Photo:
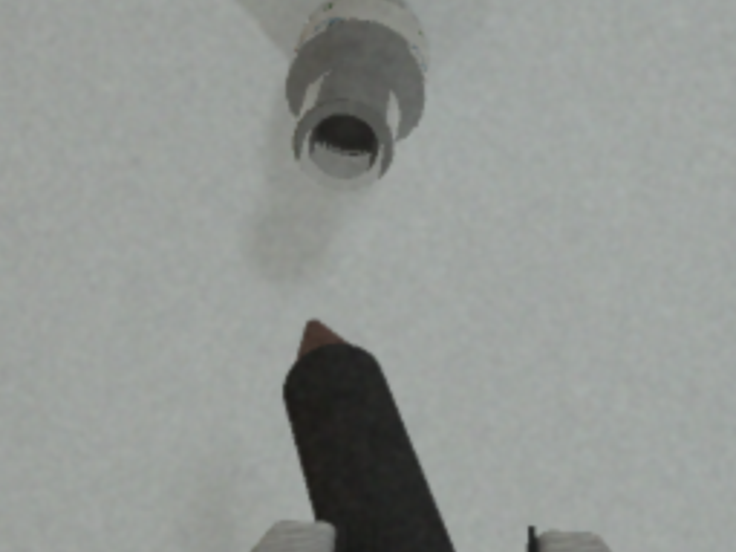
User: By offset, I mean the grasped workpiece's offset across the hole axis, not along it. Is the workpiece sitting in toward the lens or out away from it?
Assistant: out
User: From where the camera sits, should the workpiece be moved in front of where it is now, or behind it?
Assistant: in front
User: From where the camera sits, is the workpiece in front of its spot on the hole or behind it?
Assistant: behind
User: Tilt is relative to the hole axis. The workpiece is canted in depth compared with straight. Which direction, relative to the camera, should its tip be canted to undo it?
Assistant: Toward the camera
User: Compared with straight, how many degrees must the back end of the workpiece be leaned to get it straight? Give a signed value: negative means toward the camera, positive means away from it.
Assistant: +4°
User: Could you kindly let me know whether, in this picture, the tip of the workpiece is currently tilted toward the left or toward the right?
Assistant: The tip is tilted toward the left.
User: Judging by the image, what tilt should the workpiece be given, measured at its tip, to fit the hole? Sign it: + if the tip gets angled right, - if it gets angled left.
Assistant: 15°
